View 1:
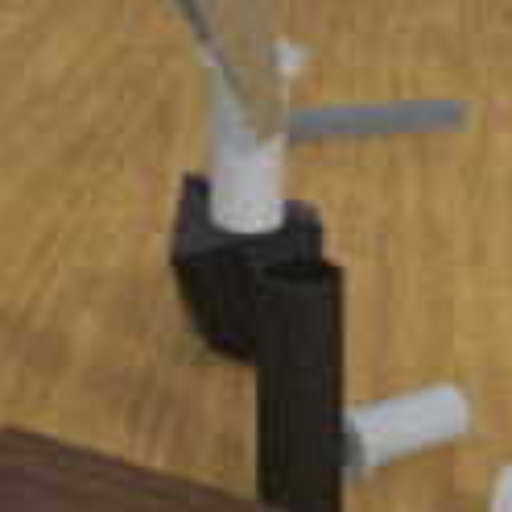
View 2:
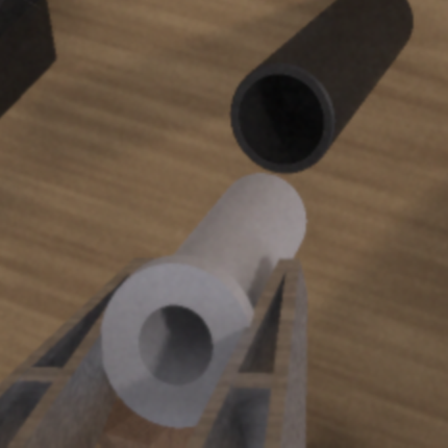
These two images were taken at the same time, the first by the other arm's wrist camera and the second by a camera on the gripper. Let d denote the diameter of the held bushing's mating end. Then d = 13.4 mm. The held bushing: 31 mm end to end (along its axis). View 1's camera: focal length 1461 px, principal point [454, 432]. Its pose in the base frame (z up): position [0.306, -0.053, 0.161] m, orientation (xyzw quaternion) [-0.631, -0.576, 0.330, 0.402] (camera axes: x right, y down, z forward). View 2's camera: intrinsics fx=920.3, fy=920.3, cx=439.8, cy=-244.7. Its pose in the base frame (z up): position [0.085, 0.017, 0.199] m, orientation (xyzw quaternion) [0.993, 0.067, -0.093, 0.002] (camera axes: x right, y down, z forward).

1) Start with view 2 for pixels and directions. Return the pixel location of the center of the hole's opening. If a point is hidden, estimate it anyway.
[281, 119]
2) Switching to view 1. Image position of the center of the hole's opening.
[299, 270]
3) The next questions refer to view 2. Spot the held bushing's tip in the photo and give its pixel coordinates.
[262, 219]
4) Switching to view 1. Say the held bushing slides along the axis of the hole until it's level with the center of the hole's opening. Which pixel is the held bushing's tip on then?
[247, 275]
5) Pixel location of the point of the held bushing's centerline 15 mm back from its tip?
[248, 140]
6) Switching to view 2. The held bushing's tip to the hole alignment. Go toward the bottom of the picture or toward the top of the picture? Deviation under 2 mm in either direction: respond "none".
up
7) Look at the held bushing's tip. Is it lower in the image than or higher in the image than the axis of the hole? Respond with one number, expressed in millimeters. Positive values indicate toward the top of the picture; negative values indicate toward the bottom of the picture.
-10.3
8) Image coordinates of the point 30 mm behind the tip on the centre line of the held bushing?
[180, 337]
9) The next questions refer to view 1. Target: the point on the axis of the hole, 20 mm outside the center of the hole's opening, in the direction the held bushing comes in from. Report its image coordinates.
[299, 169]
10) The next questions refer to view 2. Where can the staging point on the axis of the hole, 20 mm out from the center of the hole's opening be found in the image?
[229, 174]
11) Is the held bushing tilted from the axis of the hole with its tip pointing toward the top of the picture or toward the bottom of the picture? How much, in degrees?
down, 2°
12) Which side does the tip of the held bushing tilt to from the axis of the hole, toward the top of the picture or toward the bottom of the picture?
down
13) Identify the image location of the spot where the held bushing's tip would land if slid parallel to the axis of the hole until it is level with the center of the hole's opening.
[289, 184]
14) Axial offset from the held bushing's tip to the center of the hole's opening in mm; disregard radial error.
11.5 mm
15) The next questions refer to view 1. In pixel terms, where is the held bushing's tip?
[246, 218]
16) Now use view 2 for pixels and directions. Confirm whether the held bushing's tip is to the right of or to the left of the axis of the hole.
right
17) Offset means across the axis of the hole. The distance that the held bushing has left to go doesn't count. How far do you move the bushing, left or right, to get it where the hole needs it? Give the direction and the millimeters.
1.3 mm left
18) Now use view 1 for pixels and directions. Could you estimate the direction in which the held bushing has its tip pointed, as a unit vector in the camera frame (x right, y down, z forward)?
[-0.10, 0.86, 0.51]
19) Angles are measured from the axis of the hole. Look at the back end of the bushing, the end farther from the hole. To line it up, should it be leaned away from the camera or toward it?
Away
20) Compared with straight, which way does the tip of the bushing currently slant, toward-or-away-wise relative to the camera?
Away from the camera
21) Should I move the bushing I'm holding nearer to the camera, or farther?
I should move it farther.
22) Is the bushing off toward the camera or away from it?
toward
